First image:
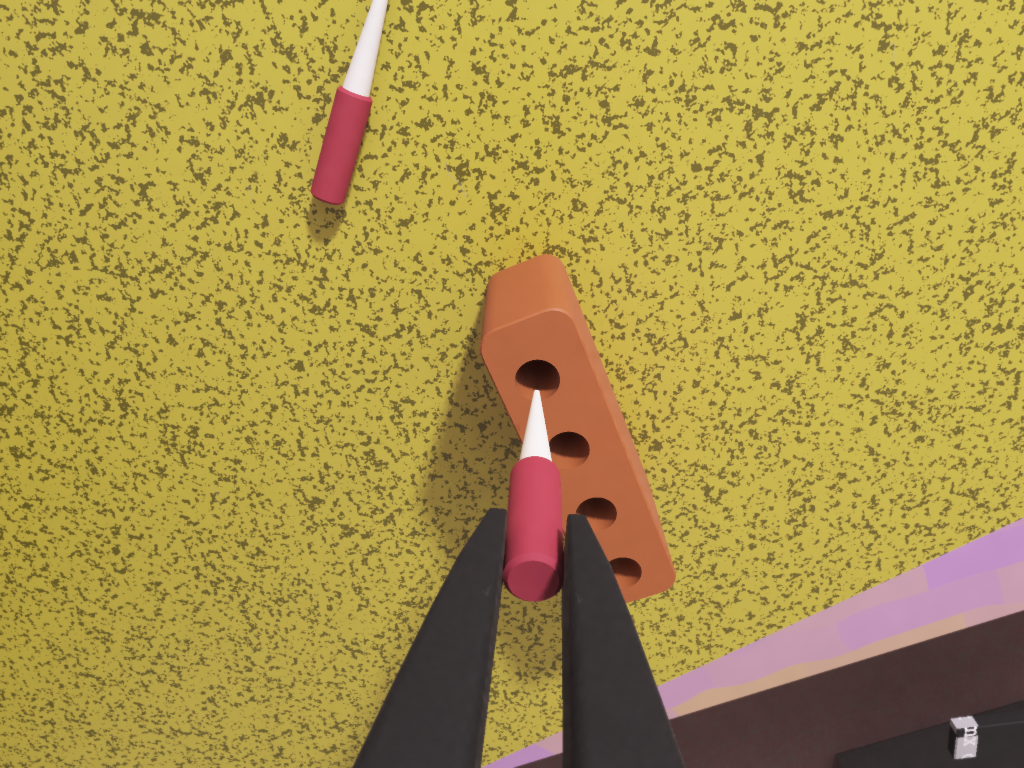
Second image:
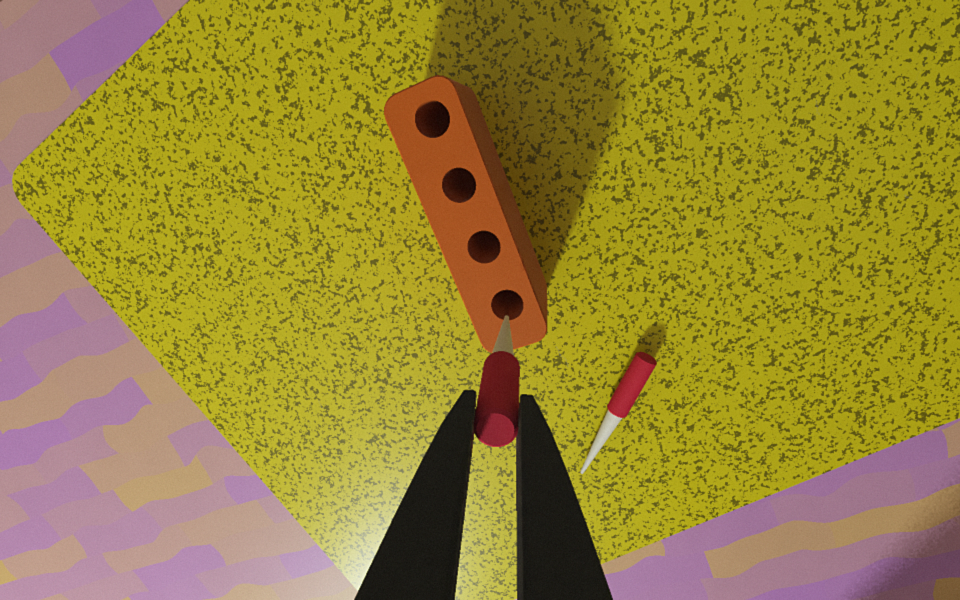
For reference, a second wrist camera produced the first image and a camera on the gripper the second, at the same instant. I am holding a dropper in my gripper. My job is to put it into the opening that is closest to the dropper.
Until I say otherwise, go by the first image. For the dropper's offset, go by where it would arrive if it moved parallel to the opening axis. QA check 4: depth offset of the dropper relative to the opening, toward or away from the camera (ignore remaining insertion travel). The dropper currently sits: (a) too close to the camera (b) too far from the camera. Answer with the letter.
a
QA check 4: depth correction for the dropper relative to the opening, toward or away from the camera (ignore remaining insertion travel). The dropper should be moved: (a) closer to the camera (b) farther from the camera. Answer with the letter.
b
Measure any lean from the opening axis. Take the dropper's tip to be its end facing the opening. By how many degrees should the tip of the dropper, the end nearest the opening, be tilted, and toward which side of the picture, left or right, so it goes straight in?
2° to the left
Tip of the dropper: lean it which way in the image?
Left
